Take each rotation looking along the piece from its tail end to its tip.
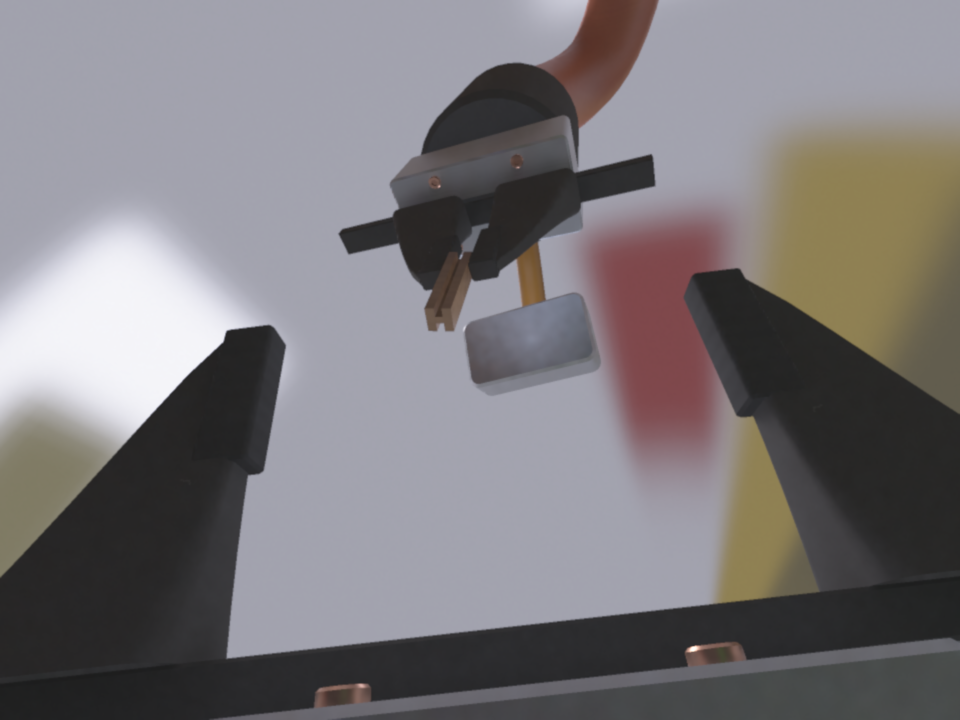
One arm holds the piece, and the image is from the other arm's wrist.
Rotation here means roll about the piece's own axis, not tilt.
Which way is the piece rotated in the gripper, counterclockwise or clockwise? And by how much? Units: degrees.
11° counterclockwise
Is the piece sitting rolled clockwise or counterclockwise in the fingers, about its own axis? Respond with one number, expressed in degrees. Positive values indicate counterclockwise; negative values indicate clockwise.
+11
